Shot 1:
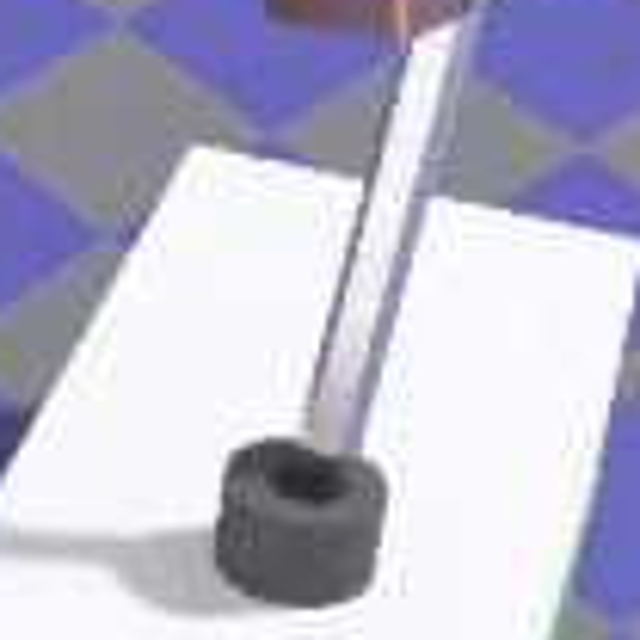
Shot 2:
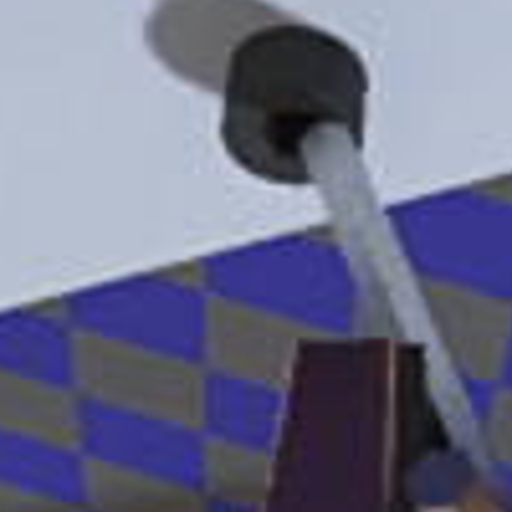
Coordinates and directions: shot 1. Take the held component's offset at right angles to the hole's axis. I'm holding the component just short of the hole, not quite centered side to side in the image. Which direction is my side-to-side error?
Rightward.

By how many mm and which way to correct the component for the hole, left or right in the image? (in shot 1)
1 mm left

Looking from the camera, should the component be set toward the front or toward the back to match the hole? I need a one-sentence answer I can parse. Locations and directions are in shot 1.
It should be set toward the front.

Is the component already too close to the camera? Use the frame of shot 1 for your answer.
No

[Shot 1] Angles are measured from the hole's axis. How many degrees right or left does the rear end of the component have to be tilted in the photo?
6.3° left.

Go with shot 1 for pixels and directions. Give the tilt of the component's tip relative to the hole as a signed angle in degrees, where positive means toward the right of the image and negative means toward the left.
-6.3°

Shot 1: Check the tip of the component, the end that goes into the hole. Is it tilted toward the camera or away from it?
Toward the camera

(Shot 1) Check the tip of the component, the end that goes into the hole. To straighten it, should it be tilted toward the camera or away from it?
Away from it

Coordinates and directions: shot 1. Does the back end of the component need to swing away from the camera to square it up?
No
